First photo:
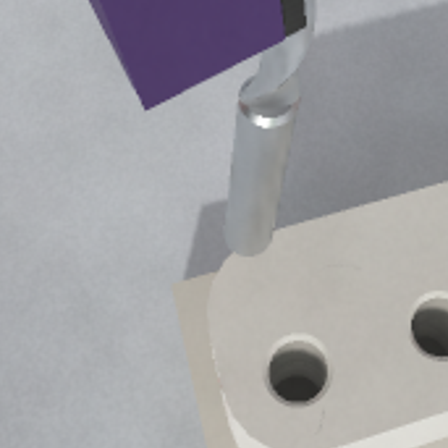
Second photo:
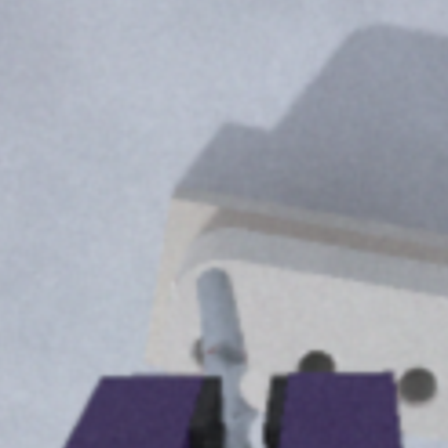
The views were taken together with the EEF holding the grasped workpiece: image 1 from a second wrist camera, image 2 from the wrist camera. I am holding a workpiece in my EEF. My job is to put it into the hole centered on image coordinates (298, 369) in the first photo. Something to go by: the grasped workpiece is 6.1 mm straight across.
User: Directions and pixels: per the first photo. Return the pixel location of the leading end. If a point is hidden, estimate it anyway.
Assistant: (248, 234)
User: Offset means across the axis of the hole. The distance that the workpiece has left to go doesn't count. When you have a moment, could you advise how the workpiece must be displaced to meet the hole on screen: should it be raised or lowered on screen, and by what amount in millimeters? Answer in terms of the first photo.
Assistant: Lowered, 14.3 mm
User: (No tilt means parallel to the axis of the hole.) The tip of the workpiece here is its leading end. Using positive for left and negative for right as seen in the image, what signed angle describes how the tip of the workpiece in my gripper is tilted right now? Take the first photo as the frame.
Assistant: 4°
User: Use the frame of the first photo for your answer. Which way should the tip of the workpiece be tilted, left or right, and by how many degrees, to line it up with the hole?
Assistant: Right, 4 degrees
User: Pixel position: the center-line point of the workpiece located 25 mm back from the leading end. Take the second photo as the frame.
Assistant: (221, 333)
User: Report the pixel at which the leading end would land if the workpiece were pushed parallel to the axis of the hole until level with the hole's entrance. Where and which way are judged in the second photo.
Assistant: (216, 269)
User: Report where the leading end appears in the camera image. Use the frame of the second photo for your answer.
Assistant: (214, 284)
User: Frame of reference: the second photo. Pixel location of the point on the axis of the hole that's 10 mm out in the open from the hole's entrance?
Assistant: (211, 373)
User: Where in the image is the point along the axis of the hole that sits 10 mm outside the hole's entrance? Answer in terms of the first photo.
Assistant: (299, 350)
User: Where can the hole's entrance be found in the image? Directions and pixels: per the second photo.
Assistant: (214, 353)
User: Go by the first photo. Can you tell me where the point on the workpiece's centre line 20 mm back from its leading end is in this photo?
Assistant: (258, 168)
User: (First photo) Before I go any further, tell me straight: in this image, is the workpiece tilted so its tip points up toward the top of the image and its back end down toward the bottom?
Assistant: No
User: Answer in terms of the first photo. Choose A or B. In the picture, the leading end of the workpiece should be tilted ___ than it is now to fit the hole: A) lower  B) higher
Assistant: B
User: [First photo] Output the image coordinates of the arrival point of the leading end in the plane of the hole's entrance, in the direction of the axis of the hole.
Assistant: (249, 255)
